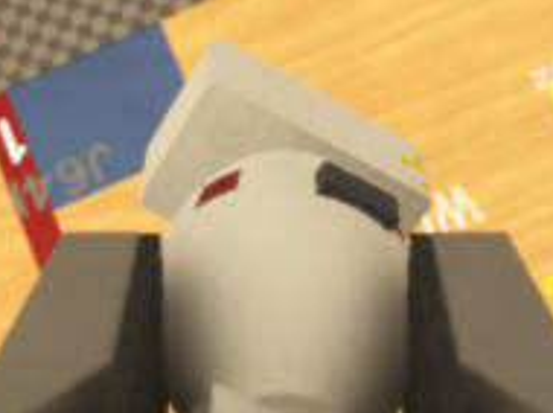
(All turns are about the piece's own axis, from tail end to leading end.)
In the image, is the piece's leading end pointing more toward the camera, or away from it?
away

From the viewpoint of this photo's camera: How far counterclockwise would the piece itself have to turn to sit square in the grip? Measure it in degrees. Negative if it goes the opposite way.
31

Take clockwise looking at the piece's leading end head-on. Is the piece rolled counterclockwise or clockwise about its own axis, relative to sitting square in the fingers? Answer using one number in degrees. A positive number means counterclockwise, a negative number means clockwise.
31

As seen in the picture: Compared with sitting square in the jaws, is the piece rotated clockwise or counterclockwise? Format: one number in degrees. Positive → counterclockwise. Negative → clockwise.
-31

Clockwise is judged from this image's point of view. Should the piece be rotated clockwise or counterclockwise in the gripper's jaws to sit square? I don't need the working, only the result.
counterclockwise
